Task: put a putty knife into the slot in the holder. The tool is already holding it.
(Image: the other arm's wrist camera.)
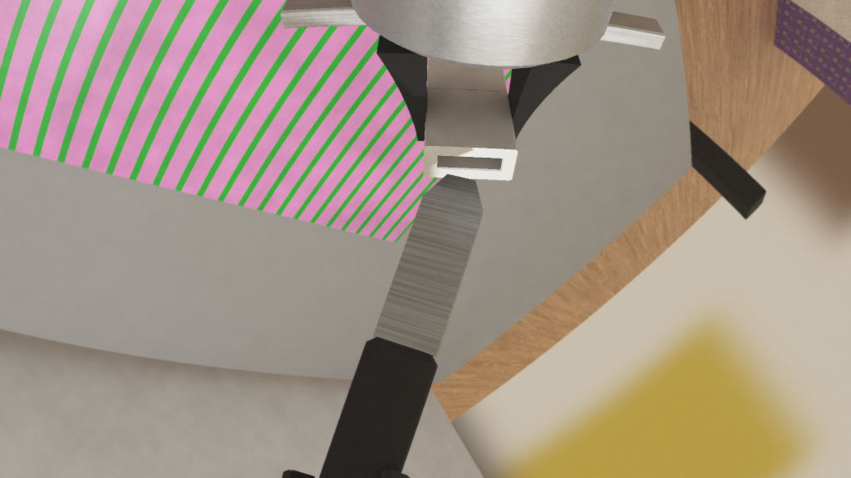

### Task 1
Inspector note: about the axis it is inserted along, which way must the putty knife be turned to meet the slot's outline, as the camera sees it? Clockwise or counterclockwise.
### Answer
clockwise
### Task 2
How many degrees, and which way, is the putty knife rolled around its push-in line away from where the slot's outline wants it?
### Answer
8° counterclockwise.
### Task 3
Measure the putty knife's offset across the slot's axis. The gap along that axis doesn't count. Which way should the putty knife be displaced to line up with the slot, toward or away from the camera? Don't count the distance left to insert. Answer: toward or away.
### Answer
away
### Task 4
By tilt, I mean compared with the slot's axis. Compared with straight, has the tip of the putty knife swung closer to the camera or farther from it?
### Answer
closer
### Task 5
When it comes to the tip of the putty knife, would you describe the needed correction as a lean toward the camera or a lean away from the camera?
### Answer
Away
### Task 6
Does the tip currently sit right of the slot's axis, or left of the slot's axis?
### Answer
Left
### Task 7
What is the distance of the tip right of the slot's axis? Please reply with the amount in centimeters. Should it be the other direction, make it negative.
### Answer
-0.2
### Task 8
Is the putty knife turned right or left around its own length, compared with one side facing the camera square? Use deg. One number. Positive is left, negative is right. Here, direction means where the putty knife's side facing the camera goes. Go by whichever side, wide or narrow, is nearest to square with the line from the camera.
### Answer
14
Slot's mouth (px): [469, 163]
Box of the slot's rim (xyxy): [437, 156, 502, 170]
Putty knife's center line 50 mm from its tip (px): [401, 355]
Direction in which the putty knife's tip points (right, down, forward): [0.31, -0.91, 0.28]
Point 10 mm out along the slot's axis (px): [470, 187]
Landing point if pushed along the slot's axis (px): [460, 149]
